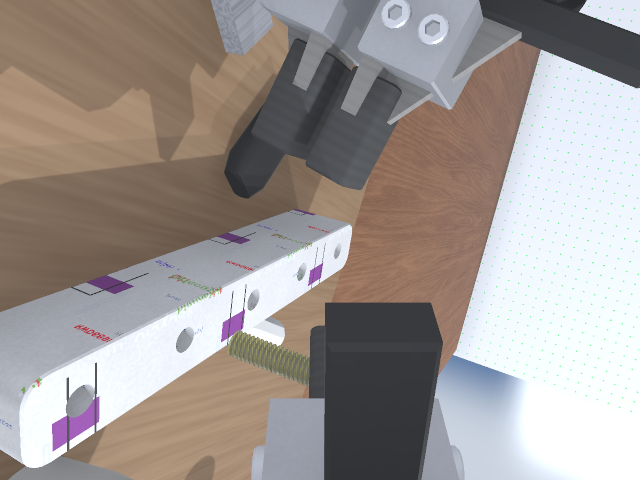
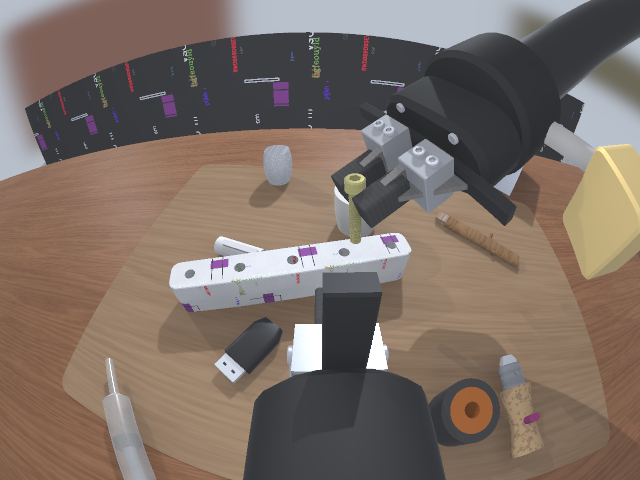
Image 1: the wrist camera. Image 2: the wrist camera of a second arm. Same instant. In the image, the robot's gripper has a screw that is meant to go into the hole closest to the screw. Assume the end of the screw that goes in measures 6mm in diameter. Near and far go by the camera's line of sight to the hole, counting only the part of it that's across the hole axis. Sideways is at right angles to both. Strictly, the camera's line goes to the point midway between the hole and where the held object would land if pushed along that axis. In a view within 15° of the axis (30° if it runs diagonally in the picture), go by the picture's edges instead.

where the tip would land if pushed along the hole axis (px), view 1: (178, 319)
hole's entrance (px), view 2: (344, 252)
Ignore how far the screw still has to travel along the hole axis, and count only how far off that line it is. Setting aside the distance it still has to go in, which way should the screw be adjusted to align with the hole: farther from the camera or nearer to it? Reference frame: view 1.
Farther
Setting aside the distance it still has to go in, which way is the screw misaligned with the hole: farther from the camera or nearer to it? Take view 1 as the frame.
Nearer
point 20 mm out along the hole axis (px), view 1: (256, 370)
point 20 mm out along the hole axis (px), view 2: (347, 225)
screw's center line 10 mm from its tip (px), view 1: (275, 358)
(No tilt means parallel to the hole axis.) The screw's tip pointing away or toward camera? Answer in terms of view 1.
toward
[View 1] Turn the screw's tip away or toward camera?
away
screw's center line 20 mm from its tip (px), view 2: (355, 209)
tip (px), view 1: (233, 342)
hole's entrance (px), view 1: (185, 339)
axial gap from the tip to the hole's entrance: 1.53 cm
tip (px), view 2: (355, 240)
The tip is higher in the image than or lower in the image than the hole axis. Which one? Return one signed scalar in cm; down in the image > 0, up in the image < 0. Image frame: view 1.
-0.36
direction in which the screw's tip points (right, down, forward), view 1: [-0.92, -0.28, 0.27]
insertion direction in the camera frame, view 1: [-0.89, -0.26, 0.38]
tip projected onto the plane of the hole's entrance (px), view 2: (352, 259)
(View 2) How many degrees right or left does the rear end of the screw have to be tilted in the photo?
7° right.
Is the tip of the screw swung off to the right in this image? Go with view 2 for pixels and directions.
Yes.
